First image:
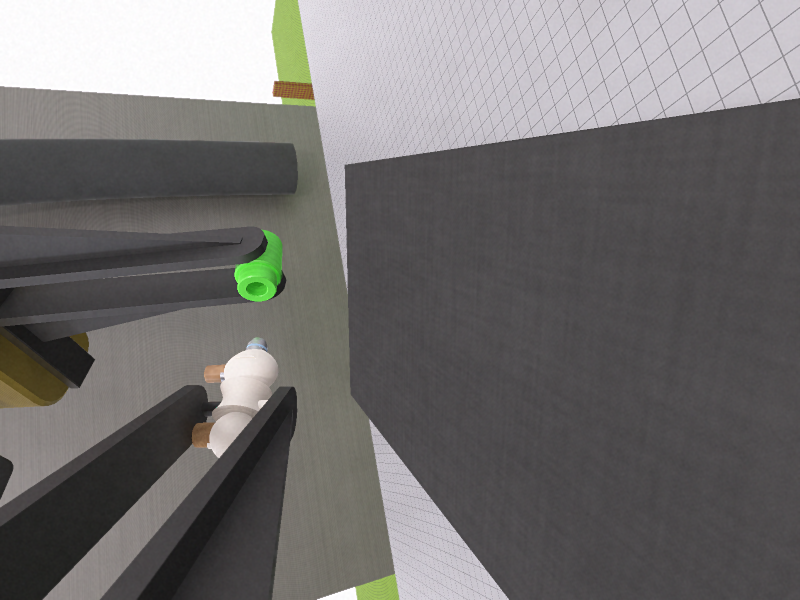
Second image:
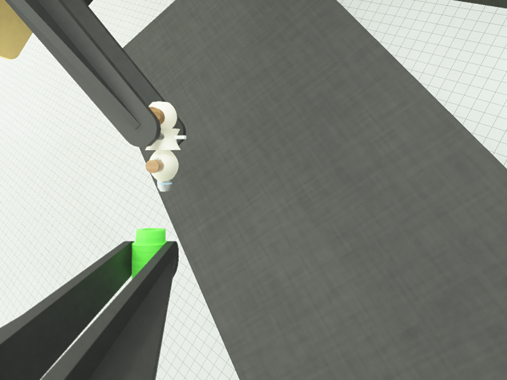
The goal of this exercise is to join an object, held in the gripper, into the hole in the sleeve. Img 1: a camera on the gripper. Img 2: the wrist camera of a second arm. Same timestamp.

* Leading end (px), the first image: (259, 341)
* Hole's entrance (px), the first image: (257, 289)
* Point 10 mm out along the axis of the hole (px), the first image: (255, 310)
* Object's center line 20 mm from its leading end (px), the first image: (245, 392)
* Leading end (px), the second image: (165, 190)
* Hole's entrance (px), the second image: (151, 229)
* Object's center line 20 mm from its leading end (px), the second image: (163, 148)
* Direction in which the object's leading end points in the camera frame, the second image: [0.01, 0.99, 0.13]
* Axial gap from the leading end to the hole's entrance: 18.4 mm
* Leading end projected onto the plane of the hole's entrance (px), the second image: (164, 229)
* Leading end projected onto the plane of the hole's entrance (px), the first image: (261, 301)
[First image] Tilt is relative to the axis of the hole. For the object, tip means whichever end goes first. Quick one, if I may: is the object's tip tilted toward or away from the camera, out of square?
Toward
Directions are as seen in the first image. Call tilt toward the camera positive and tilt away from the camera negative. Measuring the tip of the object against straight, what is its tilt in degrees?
+3°
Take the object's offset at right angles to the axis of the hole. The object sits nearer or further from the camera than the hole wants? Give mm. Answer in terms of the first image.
Further, 6.4 mm.
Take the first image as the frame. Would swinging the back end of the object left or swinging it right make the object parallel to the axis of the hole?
Right
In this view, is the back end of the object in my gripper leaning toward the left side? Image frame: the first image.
Yes
